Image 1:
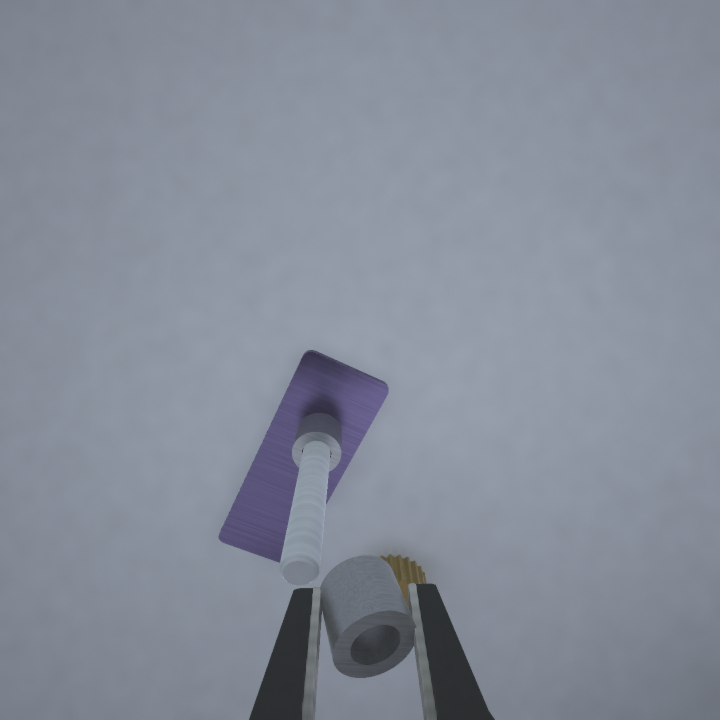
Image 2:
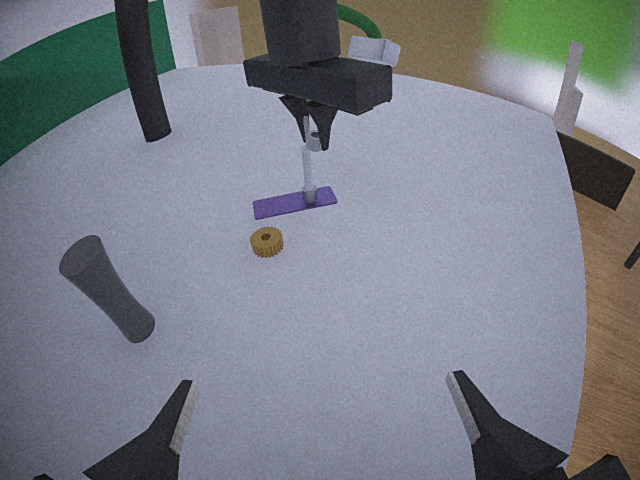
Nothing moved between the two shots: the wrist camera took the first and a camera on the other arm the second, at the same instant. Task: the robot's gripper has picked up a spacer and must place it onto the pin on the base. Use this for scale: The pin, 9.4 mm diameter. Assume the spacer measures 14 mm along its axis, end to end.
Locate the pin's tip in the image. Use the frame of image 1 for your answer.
[298, 573]
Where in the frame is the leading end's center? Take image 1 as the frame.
[356, 585]
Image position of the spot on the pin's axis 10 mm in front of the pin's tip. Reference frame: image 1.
[293, 613]
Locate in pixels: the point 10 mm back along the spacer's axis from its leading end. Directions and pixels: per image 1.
[369, 626]
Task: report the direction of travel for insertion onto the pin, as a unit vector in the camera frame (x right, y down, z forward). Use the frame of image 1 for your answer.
[-0.01, -0.34, 0.94]
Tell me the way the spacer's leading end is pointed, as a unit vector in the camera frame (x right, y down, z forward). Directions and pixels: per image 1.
[-0.26, -0.32, 0.91]
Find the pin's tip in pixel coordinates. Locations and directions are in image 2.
[305, 146]
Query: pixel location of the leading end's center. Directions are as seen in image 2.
[314, 146]
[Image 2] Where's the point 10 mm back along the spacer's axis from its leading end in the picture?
[315, 138]
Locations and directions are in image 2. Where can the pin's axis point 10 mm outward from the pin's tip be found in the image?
[304, 137]
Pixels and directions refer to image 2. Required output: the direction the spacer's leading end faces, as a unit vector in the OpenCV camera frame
[-0.12, 0.57, 0.81]
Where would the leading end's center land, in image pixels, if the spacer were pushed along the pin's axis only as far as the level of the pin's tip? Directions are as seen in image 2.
[315, 150]
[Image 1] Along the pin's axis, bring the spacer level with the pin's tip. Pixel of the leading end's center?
[356, 569]
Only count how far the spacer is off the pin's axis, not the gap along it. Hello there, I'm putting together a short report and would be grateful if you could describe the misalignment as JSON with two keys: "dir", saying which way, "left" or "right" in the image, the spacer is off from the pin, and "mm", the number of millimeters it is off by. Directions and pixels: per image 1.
{"dir": "right", "mm": 13}
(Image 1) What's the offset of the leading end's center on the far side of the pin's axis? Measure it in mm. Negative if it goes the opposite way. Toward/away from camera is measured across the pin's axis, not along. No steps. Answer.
-2
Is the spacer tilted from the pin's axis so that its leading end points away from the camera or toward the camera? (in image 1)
away
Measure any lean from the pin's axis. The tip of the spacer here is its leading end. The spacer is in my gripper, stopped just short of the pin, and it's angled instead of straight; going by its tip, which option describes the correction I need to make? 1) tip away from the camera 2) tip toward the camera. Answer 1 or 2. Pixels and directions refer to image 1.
2
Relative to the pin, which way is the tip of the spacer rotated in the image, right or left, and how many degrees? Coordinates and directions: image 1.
Left, 14 degrees
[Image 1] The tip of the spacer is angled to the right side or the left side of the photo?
It is angled to the left side.
